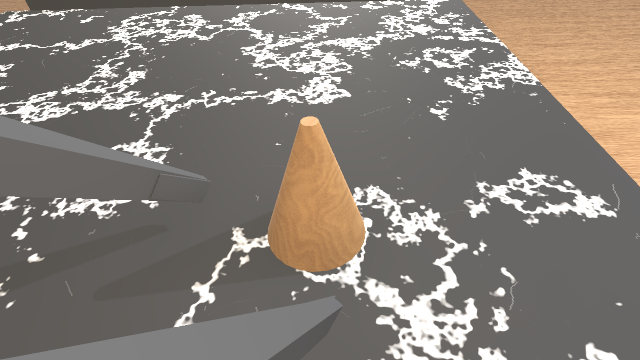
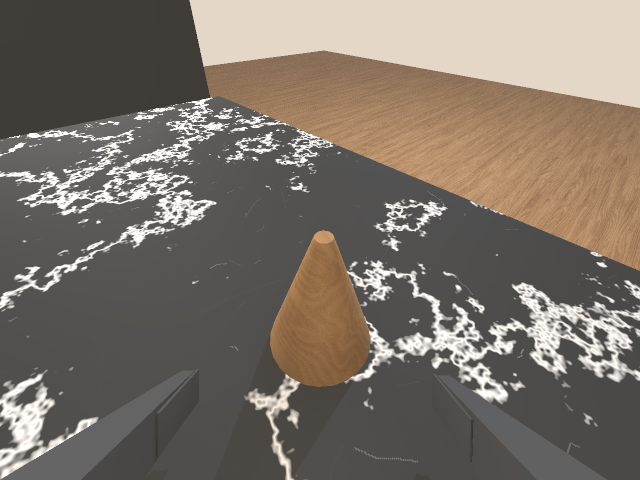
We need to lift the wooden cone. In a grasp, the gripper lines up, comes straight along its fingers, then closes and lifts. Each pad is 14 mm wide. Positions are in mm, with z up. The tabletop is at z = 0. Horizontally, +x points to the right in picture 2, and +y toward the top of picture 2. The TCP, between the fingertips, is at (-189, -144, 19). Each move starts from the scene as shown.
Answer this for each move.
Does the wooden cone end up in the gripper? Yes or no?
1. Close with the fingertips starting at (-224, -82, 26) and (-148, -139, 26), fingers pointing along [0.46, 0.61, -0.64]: Yes
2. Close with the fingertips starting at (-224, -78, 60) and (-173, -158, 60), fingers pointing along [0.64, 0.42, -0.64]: No
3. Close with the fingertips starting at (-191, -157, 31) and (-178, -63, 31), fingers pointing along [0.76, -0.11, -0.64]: Yes
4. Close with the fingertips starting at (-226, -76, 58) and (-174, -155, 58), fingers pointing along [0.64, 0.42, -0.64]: No
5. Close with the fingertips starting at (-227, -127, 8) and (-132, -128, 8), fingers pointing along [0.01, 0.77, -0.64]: No
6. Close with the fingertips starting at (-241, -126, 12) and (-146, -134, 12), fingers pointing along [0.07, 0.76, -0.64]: No
